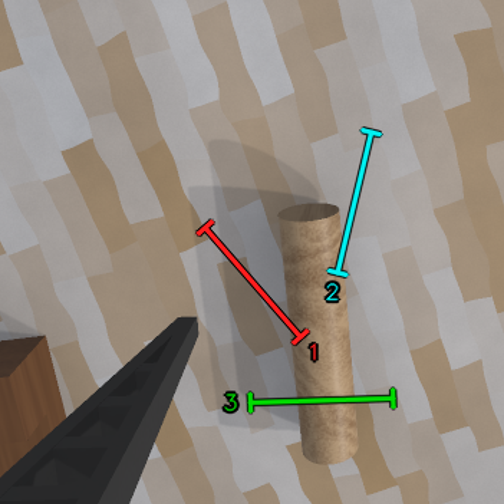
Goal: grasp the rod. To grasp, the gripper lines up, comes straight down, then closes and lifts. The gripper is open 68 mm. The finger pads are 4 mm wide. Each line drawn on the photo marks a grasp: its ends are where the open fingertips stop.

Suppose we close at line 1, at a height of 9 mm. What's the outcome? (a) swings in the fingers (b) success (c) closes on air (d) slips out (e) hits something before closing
e
